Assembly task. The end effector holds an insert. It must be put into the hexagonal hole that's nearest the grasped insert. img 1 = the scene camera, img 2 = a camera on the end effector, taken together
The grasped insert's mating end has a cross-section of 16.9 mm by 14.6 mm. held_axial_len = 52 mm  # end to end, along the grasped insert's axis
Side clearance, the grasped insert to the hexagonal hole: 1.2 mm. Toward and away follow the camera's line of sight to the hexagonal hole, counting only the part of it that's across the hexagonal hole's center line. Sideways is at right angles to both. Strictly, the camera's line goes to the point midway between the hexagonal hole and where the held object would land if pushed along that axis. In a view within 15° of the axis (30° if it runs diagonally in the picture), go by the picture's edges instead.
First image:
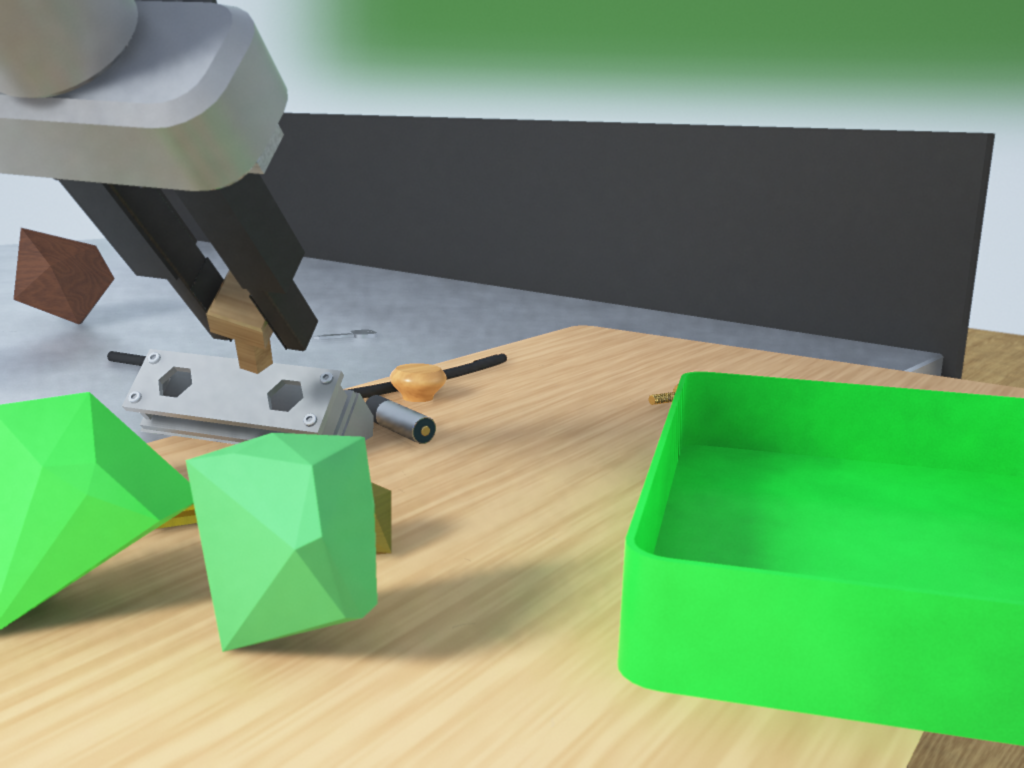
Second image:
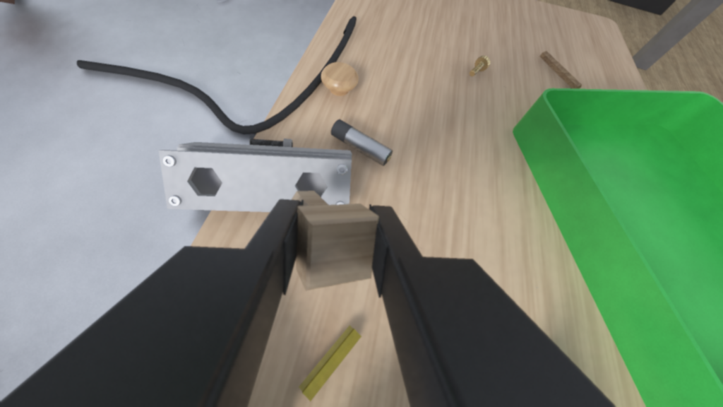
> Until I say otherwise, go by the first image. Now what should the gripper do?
Swing the insert's back end 12° to the left and 16° away from the viewer, pivoting on its leading end. Move the insert 1 mm to the right. Then slide it straight in.
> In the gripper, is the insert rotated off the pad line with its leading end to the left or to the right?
Left
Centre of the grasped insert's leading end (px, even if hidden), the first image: [255, 358]
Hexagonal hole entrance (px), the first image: [285, 395]
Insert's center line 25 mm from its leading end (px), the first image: [251, 331]
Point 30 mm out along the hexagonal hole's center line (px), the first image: [260, 360]
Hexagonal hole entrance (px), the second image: [311, 186]
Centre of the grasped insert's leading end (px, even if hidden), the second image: [304, 205]
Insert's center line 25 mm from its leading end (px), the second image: [319, 223]
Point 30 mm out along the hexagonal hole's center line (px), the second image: [305, 200]
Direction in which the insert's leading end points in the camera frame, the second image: [-0.43, -0.30, 0.85]
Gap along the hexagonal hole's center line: 34 mm
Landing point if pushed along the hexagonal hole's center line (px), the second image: [310, 188]
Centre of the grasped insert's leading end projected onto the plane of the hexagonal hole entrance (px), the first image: [283, 397]
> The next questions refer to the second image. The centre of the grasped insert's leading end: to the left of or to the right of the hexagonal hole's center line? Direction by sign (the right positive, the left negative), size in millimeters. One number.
0
